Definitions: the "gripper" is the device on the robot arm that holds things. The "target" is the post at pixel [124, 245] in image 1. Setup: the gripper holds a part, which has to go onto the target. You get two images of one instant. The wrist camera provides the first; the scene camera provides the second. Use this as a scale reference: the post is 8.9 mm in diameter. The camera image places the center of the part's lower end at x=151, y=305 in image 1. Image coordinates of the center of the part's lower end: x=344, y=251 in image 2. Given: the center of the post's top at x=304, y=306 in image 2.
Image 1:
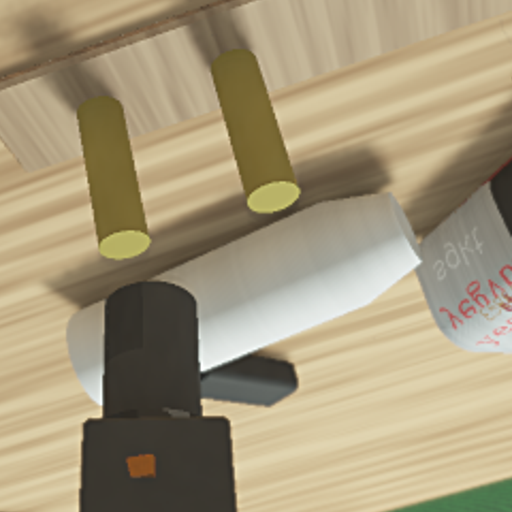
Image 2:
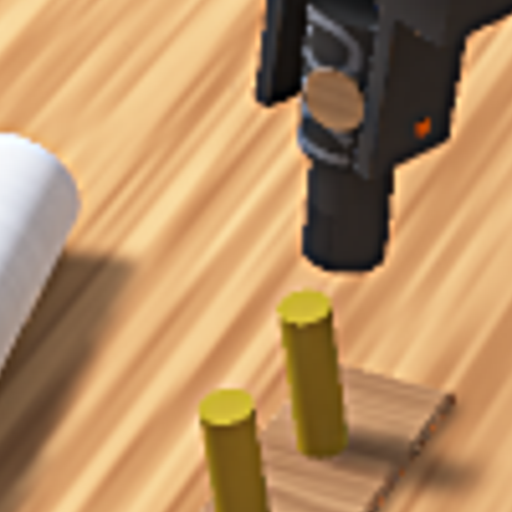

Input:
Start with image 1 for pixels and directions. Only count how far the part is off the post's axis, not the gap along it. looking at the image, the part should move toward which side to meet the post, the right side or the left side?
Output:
the left side

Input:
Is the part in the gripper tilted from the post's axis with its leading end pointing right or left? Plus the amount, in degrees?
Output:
Right, 9°

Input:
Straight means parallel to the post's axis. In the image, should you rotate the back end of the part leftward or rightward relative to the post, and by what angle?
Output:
Rightward, 9°

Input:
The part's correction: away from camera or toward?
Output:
Away from the camera.

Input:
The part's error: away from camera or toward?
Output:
Toward the camera.

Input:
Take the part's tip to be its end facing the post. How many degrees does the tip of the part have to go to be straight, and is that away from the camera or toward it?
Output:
6°, toward the camera

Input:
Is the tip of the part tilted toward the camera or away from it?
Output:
away
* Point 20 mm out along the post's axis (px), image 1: x=144, y=351
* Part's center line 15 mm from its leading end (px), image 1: x=152, y=397
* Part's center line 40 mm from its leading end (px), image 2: x=364, y=40
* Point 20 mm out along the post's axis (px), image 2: x=291, y=211
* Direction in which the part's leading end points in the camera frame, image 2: [-0.13, 0.85, 0.52]
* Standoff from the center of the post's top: 19.1 mm
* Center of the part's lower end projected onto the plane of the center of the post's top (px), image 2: x=355, y=342
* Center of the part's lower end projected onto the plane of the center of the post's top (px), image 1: x=130, y=200

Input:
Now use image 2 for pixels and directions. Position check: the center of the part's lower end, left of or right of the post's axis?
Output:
Right

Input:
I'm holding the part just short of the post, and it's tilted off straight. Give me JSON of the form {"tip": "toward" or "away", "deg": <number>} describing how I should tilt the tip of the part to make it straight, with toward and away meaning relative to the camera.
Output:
{"tip": "away", "deg": 2}
